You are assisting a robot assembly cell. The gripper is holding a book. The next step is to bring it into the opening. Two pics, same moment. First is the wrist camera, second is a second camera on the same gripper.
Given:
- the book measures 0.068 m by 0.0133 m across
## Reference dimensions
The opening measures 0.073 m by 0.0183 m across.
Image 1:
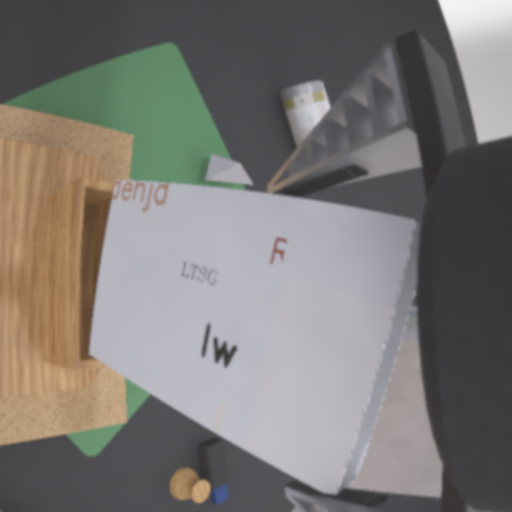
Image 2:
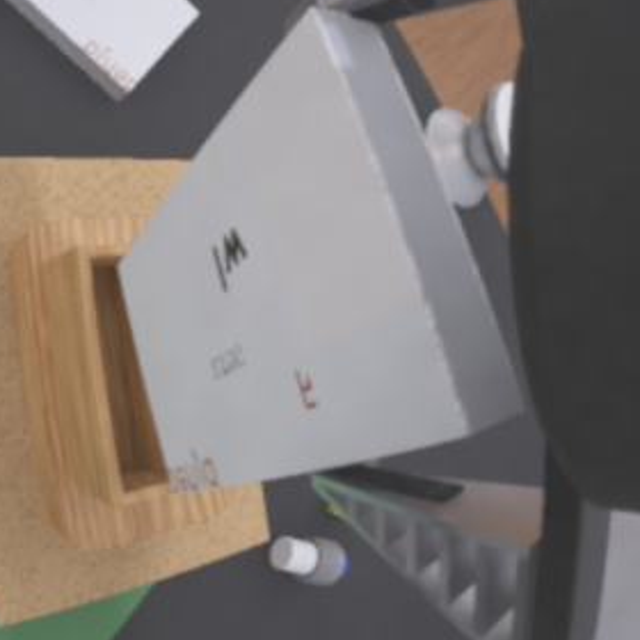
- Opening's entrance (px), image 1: [100, 273]
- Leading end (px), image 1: [113, 269]
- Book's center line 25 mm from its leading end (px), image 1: [152, 282]
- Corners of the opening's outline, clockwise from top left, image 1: [86, 186], [122, 193], [118, 357], [81, 360]
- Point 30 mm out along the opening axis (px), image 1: [137, 267]
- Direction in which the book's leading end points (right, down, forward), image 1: [-0.79, -0.31, 0.52]
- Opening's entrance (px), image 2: [132, 373]
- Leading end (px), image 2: [164, 373]
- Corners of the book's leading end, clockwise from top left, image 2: [117, 266], [158, 262], [217, 483], [174, 494]
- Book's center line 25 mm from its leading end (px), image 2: [196, 351]
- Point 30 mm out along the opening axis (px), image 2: [178, 375]
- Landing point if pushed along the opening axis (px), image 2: [140, 372]
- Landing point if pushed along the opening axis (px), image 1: [95, 272]

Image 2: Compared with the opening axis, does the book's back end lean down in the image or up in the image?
Up

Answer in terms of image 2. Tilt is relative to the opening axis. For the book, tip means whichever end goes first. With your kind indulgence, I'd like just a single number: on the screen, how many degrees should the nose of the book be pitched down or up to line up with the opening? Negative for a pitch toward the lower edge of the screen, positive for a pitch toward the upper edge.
+14°

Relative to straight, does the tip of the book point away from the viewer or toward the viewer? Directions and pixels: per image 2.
away

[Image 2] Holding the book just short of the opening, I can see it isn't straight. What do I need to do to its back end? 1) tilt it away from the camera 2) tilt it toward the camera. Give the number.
1

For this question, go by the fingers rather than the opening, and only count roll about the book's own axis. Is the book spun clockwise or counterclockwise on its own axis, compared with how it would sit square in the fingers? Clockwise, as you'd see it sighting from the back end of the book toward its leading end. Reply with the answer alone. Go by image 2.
Counterclockwise

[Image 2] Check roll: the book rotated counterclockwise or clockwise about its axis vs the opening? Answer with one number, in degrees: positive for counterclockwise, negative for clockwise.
0

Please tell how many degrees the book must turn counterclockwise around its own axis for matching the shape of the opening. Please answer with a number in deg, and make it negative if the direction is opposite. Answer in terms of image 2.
0

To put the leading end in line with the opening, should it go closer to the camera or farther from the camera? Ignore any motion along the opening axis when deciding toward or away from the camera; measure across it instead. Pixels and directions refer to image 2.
Closer

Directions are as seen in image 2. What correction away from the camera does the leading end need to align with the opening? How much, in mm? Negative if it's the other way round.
-2.7

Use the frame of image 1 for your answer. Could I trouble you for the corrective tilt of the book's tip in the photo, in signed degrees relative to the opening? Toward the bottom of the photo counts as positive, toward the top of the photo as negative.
+16°

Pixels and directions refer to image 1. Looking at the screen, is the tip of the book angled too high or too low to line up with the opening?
Too high

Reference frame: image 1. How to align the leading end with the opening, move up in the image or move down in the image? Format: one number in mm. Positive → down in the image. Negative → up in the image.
0.6

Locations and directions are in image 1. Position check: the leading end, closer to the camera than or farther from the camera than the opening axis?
Closer

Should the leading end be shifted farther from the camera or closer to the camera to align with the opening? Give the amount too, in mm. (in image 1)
2.7 mm farther
